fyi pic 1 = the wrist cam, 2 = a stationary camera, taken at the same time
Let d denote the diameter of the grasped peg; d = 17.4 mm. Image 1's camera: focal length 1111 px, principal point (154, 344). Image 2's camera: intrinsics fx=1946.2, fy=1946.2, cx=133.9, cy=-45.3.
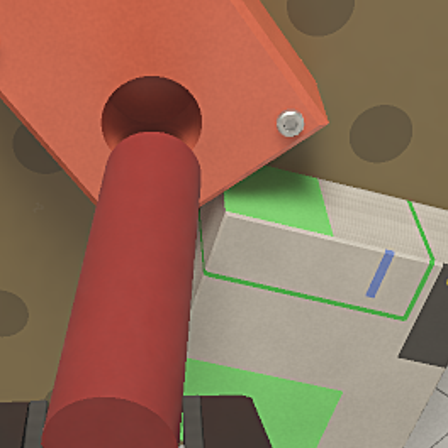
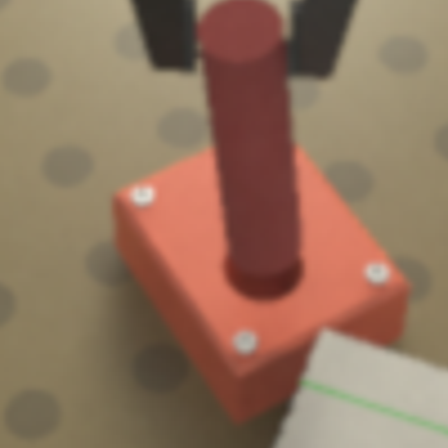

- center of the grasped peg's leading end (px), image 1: (153, 175)
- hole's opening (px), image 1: (151, 123)
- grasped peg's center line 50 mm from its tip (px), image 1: (127, 338)
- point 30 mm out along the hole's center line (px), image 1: (152, 199)
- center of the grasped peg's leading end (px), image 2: (264, 242)
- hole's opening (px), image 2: (263, 267)
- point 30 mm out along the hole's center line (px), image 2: (266, 190)
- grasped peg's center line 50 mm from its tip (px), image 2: (248, 103)
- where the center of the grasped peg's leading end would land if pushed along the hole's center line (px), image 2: (263, 279)
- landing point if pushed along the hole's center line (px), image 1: (152, 139)
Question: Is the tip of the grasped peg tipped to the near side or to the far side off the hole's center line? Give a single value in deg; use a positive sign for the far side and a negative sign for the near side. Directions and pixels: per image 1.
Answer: 0
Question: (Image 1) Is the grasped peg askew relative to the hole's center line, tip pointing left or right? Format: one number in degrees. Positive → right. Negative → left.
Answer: +5
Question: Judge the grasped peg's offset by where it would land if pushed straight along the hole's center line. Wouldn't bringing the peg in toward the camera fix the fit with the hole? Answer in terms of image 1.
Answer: Yes
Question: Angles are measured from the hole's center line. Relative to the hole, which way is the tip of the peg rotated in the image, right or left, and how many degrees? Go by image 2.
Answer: Right, 5 degrees
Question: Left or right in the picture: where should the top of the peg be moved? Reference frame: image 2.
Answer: Right
